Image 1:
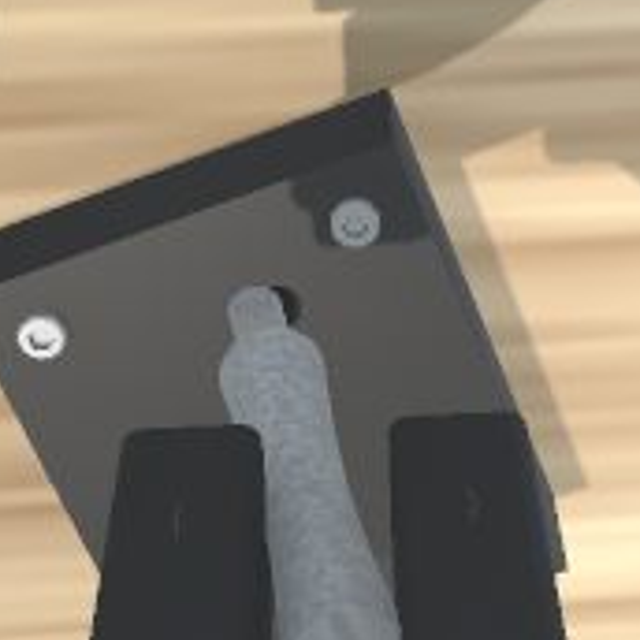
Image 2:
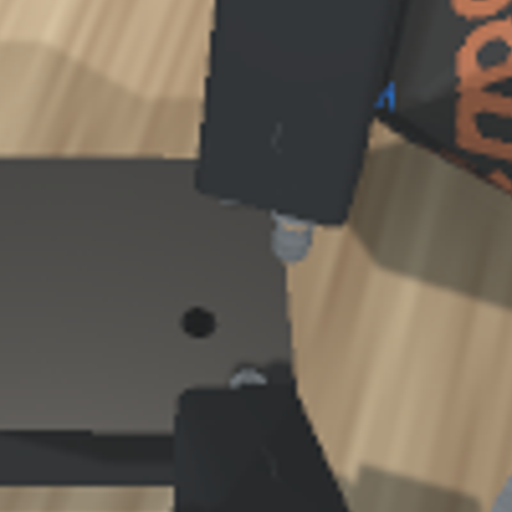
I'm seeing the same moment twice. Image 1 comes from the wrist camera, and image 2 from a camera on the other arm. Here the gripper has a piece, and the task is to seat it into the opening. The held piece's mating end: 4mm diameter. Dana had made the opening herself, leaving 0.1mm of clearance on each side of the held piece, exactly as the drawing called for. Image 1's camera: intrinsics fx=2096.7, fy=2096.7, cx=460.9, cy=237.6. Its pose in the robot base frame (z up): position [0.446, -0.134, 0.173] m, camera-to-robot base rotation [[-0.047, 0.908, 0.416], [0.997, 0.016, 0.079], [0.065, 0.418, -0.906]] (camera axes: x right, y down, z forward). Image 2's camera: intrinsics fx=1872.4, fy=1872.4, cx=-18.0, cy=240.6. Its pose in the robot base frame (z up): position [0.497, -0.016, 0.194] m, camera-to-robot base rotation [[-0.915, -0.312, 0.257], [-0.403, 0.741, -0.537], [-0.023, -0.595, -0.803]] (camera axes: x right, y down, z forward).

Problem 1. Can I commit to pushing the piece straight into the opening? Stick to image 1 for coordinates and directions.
No. Tilt the piece's tail end 7.8° left, pivoting on its tip. Shift the piece 1.7 mm right and 8.8 mm away from the camera. Then push it straight in.

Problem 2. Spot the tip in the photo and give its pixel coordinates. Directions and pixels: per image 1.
(254, 308)

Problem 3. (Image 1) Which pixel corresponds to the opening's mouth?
(276, 308)

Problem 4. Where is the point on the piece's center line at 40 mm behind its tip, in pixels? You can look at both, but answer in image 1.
(331, 602)

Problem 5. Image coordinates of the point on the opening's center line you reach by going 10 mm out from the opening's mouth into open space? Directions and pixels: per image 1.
(274, 363)

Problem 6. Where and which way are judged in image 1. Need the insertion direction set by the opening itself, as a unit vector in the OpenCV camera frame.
[-0.06, -0.42, 0.91]

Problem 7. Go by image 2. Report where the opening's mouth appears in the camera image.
(198, 323)

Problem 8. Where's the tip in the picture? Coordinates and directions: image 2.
(291, 247)

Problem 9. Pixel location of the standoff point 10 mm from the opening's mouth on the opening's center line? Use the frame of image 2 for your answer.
(204, 273)

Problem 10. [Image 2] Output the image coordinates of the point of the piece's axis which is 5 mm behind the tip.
(295, 224)

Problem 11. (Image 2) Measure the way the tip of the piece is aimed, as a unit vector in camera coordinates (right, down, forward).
[0.06, 0.48, 0.87]

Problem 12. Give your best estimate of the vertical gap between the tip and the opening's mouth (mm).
17.7 mm

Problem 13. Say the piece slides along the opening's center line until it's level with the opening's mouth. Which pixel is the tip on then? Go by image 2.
(274, 337)

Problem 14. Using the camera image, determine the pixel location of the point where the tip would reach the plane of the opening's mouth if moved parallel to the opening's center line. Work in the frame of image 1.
(260, 213)

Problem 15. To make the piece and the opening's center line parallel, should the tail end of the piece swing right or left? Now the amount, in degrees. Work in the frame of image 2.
right, 0.6°

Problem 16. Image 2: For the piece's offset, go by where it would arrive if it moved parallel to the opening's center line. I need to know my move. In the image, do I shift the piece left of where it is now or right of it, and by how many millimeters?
Left of it, 8.9 mm
